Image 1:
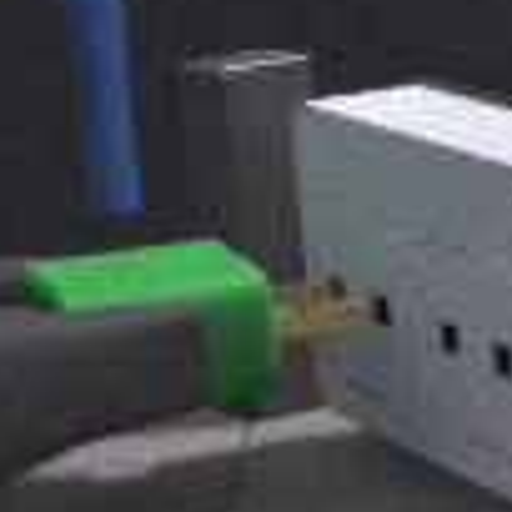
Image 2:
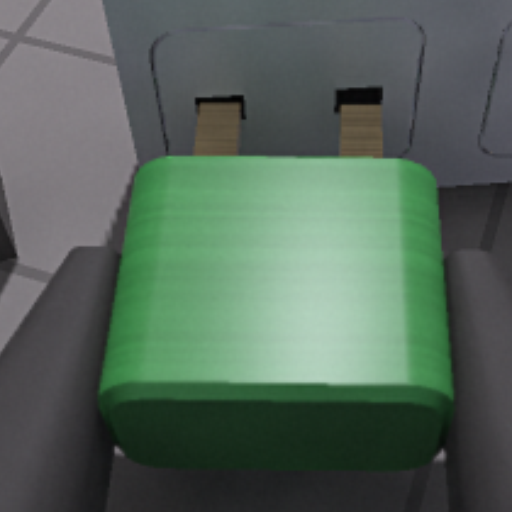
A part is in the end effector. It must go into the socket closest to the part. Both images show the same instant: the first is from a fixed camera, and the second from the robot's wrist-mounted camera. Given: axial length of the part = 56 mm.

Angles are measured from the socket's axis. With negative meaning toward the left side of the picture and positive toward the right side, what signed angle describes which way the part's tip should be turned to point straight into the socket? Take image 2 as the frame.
-6°
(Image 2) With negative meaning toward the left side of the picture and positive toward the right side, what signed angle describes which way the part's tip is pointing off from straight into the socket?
+6°
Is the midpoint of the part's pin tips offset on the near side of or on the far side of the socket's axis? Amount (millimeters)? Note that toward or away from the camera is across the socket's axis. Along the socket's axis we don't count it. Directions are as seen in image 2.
near side, 0.2 mm
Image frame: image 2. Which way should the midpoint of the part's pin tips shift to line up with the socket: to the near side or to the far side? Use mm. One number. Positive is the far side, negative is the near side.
0.2
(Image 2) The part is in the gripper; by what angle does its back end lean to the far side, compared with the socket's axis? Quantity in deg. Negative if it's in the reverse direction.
-1
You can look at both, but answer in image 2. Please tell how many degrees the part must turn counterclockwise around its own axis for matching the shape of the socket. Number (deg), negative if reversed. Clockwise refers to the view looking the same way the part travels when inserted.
0
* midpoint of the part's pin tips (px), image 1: (349,301)
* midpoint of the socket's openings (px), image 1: (358,301)
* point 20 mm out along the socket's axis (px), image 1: (253,318)
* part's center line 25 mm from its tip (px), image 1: (213,320)
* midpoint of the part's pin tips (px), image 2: (290,110)
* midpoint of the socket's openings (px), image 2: (289,104)
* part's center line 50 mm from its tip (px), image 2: (279,395)
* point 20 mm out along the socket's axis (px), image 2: (301,201)
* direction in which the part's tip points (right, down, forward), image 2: [0.01, -0.81, 0.58]
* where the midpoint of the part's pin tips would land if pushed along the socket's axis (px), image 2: (289,103)
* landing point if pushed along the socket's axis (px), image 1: (358,300)
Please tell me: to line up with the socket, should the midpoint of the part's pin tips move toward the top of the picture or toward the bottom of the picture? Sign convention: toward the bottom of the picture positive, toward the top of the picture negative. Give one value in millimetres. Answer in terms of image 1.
0.2
